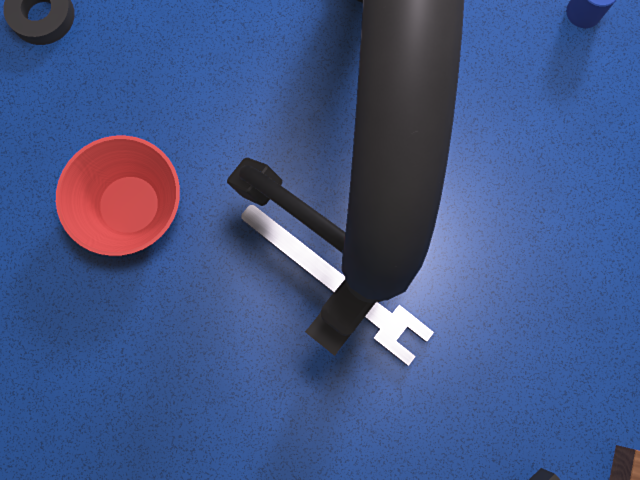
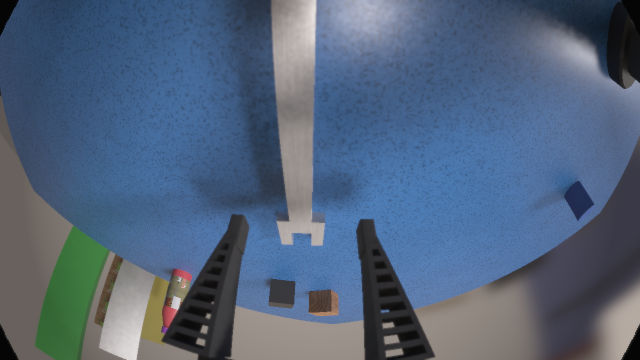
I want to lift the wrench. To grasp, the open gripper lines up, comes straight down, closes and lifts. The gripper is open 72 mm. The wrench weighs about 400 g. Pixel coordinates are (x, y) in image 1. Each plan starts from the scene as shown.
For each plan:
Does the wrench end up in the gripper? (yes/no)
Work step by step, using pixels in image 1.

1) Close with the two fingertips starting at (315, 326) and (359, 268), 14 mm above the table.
Way in: clear.
Between the pads: nothing. They close 3 mm short of it.
Answer: no

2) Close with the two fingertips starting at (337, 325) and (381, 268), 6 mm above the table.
Way in: clear.
The fingers overlap it by 5 mm from their tips.
Width at the pads: 18 mm
Once gripped, the pads press on it head-on.
Weight: about 400 g
Center of mass: (339, 285), 22 mm horizontally from the middle of where it's gripped
The pads can hold that.
Answer: yes

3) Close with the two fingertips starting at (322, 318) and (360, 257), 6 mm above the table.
Way in: clear.
The fingers overlap it by 5 mm from their tips.
Width at the pads: 19 mm
Once gripped, the pads press on it about 5° from head-on.
Weight: about 400 g
Center of mass: (339, 285), 3 mm horizontally from the middle of where it's gripped
The pads can hold that.
Answer: yes

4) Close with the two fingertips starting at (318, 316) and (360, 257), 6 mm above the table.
Way in: clear.
The fingers overlap it by 5 mm from their tips.
Width at the pads: 18 mm
Once gripped, the pads press on it head-on.
Weight: about 400 g
Center of mass: (339, 285), 1 mm horizontally from the middle of where it's gripped
The pads can hold that.
Answer: yes

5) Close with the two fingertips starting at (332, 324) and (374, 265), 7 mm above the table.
Way in: clear.
The fingers overlap it by 4 mm from their tips.
Width at the pads: 18 mm
Once gripped, the pads press on it head-on.
Weight: about 400 g
Center of mass: (339, 285), 16 mm horizontally from the middle of where it's gripped
The pads can hold that.
Answer: yes

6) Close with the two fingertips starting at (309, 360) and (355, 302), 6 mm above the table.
Way in: a finger hits the wrench at (361, 306).
Answer: no
